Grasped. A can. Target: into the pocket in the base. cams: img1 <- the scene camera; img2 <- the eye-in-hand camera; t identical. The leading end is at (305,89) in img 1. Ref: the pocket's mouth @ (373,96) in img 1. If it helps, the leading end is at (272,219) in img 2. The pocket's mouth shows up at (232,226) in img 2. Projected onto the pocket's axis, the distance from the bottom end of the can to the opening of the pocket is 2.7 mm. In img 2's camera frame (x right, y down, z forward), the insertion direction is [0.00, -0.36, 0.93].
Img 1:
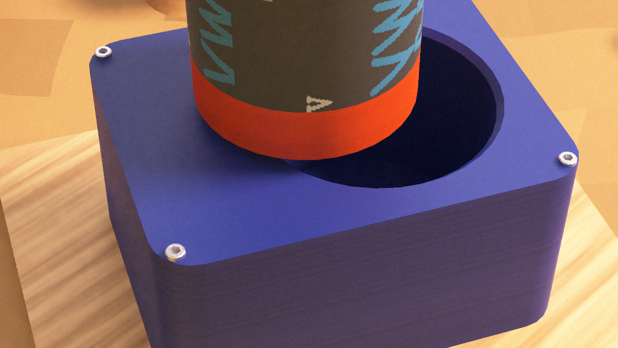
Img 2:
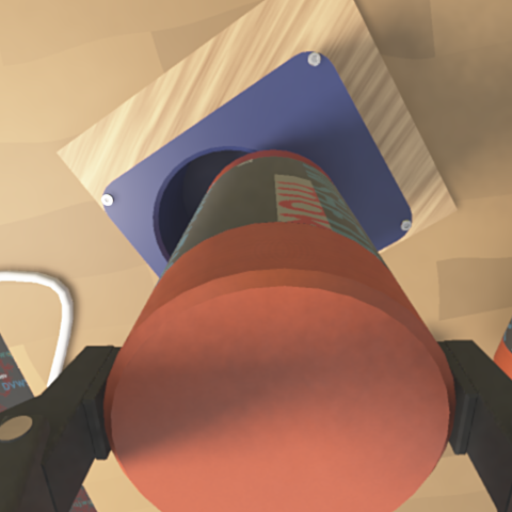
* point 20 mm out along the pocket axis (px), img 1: (376,41)
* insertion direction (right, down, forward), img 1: [-0.01, 0.72, 0.69]
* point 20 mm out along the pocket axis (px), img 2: (228,242)
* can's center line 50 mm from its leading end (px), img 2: (274,263)
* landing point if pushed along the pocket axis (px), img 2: (272,217)
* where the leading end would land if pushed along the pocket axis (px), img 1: (305,96)
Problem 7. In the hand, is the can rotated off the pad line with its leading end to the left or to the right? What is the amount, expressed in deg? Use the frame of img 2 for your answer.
left, 1°
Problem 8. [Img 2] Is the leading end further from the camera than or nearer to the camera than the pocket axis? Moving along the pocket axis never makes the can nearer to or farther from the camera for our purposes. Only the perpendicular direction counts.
nearer
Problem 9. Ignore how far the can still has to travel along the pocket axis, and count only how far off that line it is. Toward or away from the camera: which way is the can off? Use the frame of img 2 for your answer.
Toward the camera
